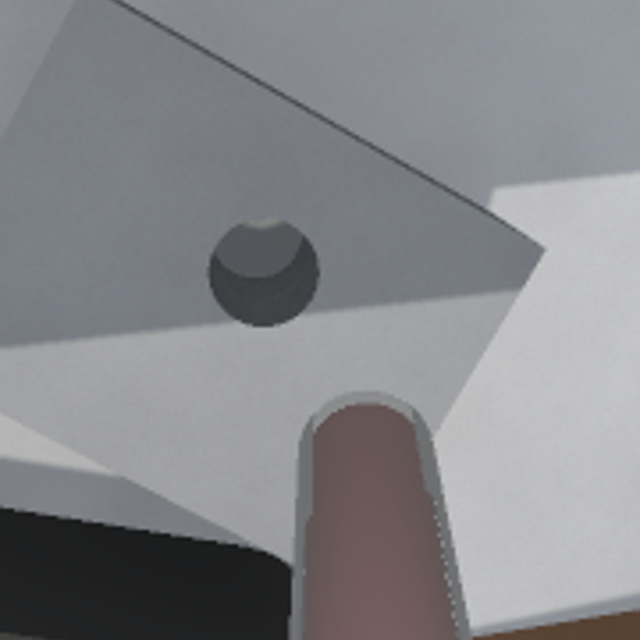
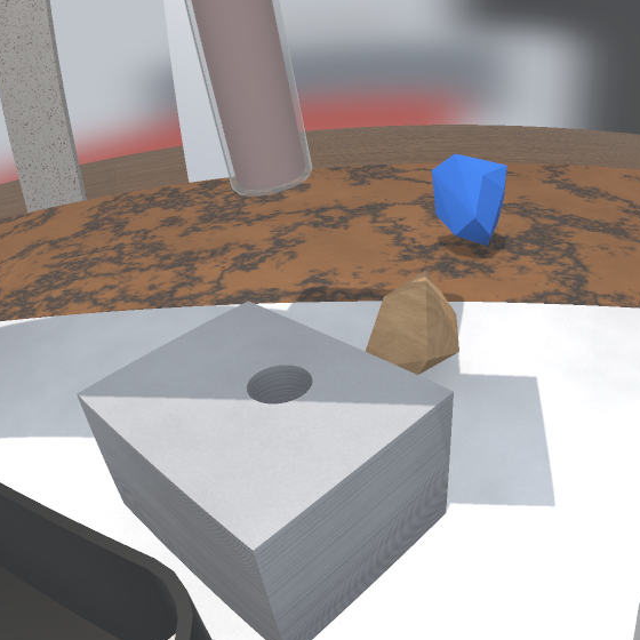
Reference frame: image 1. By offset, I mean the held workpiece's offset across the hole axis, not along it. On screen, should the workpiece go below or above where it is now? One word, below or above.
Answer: above

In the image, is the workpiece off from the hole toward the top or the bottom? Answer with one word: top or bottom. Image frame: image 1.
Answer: bottom

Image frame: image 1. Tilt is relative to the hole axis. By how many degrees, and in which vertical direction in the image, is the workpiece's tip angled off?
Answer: 5.8° up

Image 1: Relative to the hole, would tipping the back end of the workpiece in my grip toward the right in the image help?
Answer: Yes

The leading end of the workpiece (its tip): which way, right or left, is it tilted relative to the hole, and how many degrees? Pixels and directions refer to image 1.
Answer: Right, 4.5°

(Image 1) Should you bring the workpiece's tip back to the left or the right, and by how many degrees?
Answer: The left, 4.5°

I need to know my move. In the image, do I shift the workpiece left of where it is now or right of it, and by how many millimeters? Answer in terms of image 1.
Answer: Left of it, 9.6 mm
